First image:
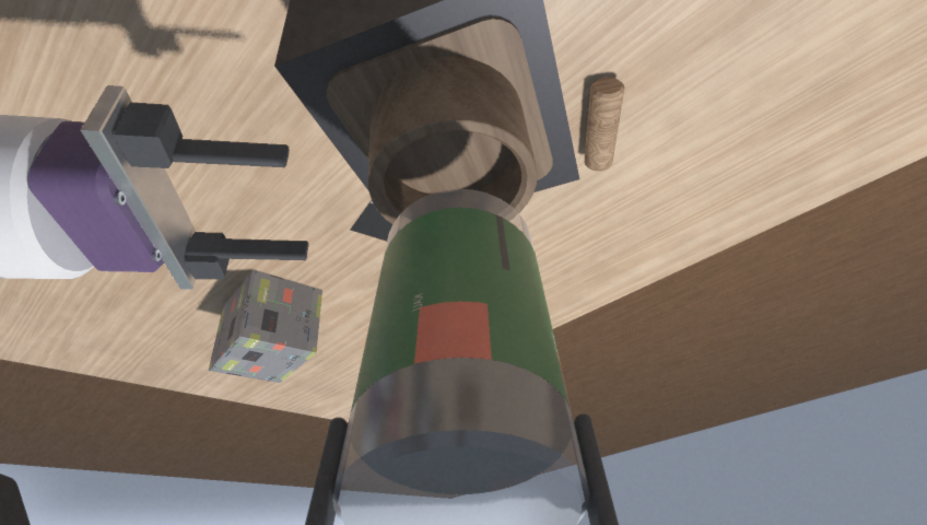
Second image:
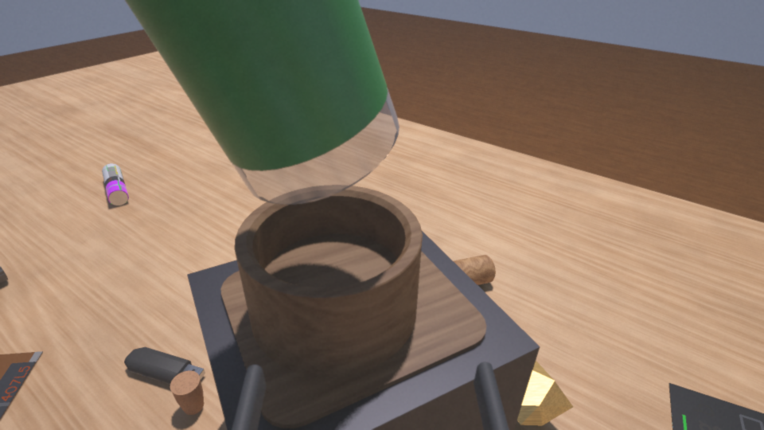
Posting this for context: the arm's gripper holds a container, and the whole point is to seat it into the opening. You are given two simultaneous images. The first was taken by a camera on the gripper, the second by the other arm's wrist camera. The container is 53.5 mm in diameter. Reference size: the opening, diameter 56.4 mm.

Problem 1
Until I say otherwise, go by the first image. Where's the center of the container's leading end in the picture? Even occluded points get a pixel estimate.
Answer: (460, 251)
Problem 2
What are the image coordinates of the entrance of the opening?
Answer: (453, 188)
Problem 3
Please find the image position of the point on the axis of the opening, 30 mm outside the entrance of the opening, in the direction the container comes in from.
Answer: (459, 247)
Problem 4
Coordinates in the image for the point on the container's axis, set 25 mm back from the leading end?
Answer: (460, 294)
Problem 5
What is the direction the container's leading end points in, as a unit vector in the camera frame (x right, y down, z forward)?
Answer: [-0.02, -0.58, 0.82]
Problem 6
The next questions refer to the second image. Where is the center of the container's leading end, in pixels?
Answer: (323, 153)
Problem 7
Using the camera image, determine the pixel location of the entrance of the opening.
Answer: (329, 231)
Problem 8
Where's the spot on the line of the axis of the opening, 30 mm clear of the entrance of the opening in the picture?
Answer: (325, 158)
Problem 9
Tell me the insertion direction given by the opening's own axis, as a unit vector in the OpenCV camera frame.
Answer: [-0.01, 0.83, 0.56]
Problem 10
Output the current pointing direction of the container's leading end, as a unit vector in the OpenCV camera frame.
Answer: [0.31, 0.71, 0.63]
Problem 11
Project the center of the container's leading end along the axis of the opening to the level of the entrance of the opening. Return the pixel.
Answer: (328, 231)
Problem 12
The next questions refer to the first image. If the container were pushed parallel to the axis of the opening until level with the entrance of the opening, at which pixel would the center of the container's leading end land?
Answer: (453, 188)
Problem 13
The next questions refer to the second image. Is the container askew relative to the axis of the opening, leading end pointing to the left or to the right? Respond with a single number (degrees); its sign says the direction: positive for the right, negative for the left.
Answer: 19
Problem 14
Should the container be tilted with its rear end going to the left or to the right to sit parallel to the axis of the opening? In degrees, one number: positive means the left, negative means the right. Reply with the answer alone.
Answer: -19
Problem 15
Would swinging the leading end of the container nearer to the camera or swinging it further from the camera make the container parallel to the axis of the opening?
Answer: Nearer
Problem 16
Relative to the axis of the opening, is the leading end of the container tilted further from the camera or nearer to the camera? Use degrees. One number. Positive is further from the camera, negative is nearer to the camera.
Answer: 5
